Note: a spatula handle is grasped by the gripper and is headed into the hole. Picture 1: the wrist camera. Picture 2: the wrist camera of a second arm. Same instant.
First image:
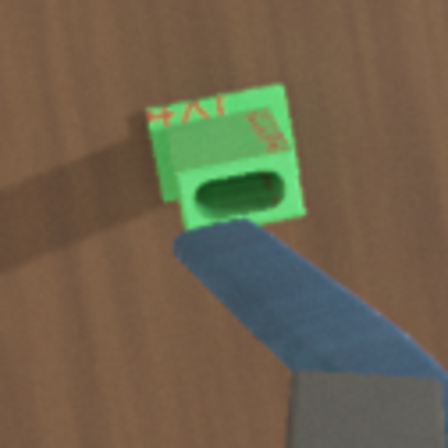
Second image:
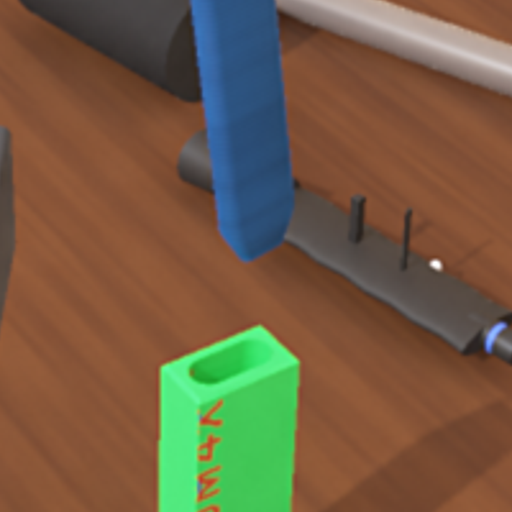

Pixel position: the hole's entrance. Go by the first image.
(239,194)
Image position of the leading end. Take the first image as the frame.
(207,233)
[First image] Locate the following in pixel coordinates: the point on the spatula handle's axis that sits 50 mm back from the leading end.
(331,338)
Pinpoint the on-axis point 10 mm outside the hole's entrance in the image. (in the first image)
(245,212)
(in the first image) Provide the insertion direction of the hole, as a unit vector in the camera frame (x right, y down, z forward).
[-0.02, -0.19, 0.98]
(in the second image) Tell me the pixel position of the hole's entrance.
(230,361)
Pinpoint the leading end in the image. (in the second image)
(260,248)
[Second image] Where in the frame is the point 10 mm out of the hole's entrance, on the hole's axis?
(233,281)
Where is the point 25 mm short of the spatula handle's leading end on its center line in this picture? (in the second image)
(238,41)
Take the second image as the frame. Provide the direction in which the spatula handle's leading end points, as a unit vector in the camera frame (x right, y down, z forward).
[0.09, 0.81, 0.58]
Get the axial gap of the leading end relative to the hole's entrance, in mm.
12 mm
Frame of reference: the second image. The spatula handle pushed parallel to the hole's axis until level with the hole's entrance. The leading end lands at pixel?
(256,342)
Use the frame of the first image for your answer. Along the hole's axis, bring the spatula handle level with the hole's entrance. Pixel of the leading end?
(203,212)
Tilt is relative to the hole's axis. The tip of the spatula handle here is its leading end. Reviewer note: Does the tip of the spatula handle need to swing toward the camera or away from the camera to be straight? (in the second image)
The tip needs to swing 5° toward the camera.
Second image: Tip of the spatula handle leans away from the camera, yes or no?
Yes
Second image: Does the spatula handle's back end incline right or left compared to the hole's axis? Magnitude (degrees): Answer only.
Left, 7°
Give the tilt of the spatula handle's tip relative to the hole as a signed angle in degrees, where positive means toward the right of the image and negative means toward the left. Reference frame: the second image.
+7°
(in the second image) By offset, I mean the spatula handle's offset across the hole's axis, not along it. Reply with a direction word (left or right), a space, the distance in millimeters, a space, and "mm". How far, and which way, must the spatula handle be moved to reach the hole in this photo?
left 3 mm
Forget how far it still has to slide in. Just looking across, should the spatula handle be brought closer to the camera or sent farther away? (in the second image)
closer
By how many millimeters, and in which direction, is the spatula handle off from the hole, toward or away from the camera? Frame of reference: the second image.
3 mm away from the camera
